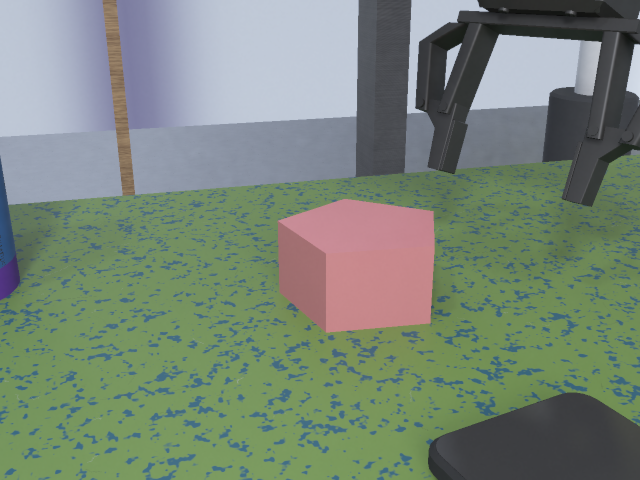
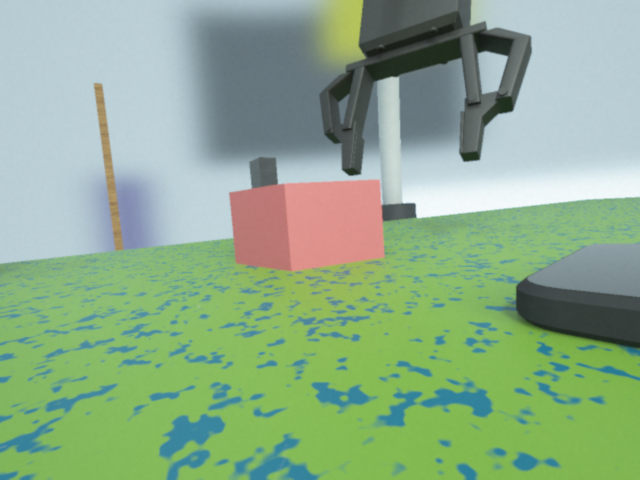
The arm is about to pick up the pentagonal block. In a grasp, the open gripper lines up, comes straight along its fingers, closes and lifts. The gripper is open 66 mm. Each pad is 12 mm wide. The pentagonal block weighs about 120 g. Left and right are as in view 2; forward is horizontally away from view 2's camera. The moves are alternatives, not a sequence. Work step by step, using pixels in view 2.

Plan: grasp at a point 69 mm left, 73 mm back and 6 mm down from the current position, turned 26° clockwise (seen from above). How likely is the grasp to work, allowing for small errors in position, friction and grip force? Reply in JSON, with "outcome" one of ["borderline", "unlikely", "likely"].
Open fingertips: (254, 179) and (326, 159)
Their height above the table: 42 mm
Way in: clear.
Between the pads: nothing. They close 3 mm short of it.
Answer: {"outcome": "unlikely"}

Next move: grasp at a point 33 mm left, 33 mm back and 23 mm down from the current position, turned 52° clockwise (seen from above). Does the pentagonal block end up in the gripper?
Open fingertips: (349, 206) and (376, 205)
Their height above the table: 25 mm
Way in: clear.
The fingers overlap it by 12 mm from their tips.
Width at the pads: 51 mm
Once gripped, the pads press on it about 20° from head-on.
Weight: about 120 g
Center of mass: (309, 222)
The pads can hold that.
Answer: Yes.
